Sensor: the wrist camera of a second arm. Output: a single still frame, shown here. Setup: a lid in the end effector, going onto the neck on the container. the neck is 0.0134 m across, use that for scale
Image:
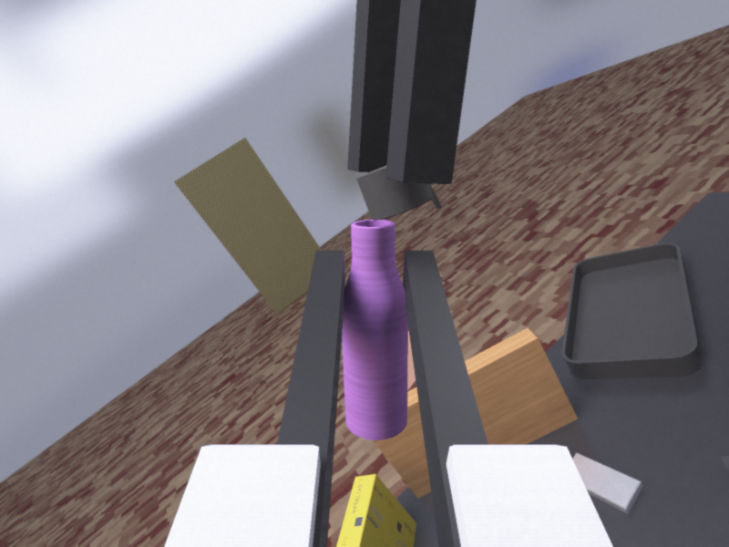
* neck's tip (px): [372, 223]
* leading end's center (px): [402, 208]
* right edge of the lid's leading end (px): [432, 197]
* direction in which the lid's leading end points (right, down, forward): [0.36, 0.90, 0.25]
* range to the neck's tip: 12.4 cm
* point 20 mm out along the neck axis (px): [371, 155]
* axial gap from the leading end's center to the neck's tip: 5.5 mm
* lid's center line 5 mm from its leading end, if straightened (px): [402, 190]
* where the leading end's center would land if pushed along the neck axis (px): [401, 227]
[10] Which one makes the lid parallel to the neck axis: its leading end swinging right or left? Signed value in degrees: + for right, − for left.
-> -19
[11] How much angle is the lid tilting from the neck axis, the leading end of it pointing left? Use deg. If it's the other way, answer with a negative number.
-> -19
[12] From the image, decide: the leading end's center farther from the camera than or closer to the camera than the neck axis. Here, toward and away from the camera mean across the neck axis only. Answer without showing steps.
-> closer
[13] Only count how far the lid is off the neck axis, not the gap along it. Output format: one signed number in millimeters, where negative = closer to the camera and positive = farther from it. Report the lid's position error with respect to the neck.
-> -7.2
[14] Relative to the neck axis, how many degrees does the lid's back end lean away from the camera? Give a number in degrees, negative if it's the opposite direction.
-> +1
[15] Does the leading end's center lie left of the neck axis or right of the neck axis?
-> right
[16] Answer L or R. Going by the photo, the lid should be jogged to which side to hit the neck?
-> L
